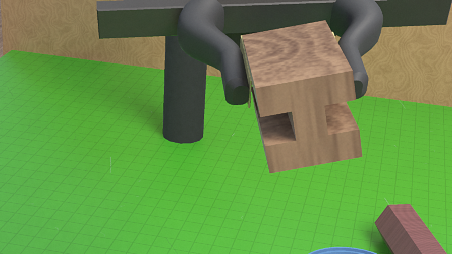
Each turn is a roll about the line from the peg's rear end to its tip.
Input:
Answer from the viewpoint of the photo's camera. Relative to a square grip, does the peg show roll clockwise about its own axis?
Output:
no

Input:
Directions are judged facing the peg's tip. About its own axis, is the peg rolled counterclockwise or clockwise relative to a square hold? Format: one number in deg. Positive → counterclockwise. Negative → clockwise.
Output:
9

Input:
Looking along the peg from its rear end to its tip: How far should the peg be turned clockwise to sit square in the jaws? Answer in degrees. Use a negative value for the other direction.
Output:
-9

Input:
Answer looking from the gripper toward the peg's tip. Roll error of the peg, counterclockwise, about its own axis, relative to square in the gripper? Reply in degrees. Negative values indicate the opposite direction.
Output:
-9
